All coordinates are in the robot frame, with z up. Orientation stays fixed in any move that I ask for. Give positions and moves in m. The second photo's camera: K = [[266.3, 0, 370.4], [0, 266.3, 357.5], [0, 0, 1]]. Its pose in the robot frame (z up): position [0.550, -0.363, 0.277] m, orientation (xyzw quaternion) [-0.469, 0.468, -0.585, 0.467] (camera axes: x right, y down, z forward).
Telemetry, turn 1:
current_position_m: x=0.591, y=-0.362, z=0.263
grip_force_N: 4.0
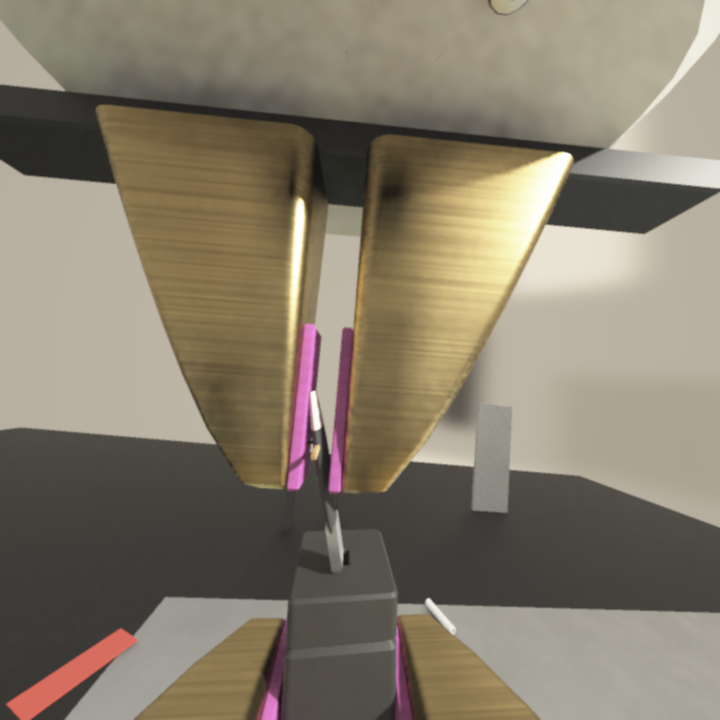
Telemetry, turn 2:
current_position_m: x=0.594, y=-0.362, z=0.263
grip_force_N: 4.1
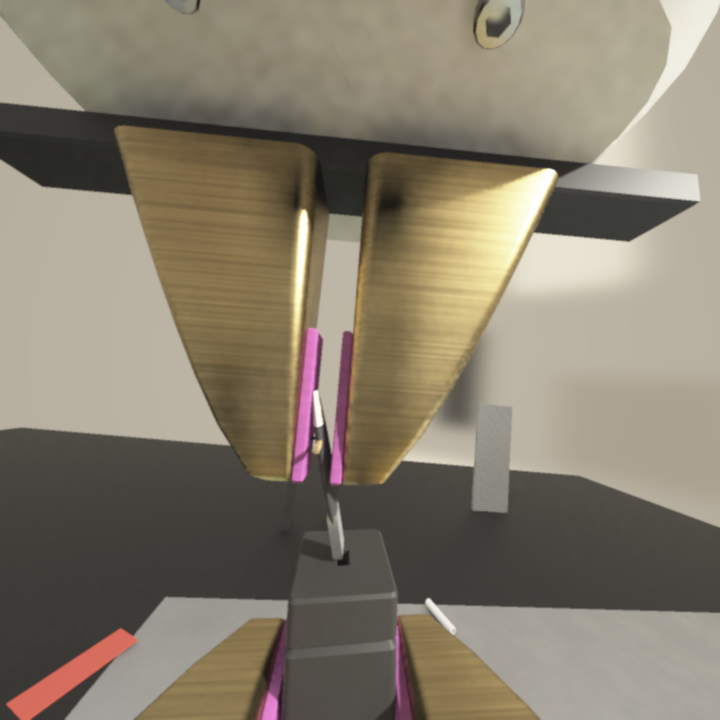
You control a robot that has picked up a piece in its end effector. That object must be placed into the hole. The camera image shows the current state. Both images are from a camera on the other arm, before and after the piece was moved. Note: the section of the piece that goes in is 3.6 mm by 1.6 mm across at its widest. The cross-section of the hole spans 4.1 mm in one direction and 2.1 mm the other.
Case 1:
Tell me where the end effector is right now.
x=0.594, y=-0.362, z=0.263
